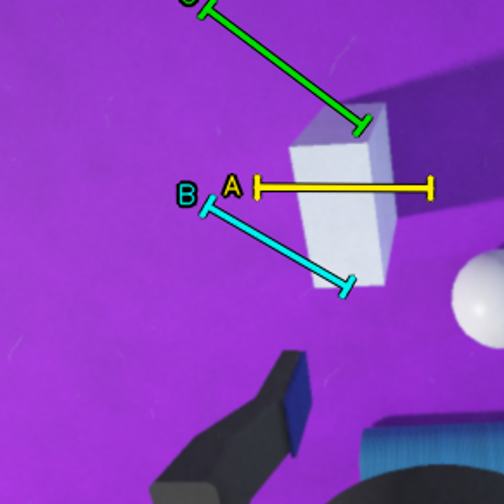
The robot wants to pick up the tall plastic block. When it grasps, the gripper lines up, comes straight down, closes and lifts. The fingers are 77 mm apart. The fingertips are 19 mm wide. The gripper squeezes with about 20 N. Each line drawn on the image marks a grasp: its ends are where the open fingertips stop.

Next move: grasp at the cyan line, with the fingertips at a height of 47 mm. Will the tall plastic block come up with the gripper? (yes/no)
no
